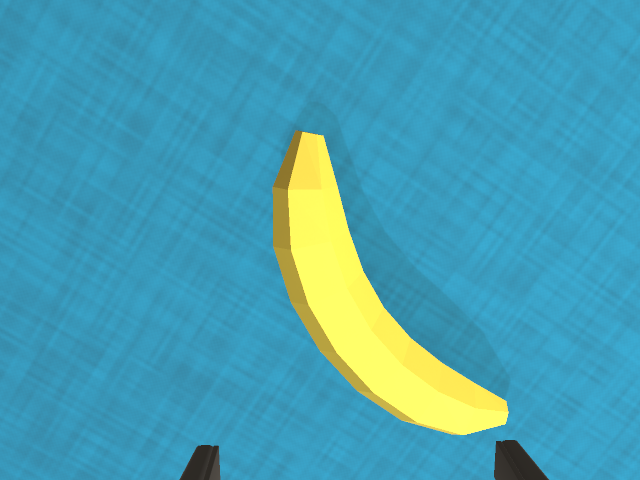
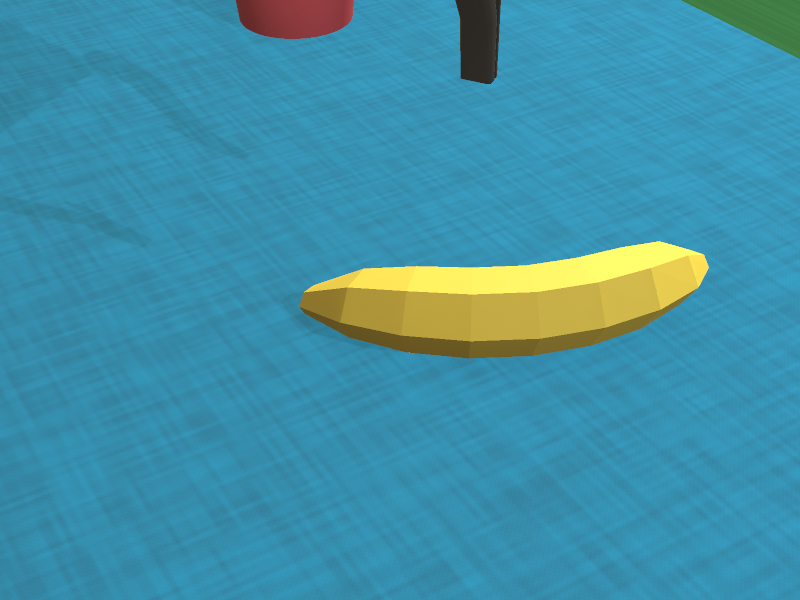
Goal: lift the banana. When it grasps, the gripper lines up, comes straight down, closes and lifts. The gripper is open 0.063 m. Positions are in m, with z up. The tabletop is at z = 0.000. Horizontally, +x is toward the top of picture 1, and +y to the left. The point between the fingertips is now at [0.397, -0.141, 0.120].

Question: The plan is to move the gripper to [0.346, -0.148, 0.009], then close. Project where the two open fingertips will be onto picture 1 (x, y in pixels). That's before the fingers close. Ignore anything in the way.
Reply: [278, 421] and [423, 418]

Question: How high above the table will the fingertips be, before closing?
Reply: 0.009 m

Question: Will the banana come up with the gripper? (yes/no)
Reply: no
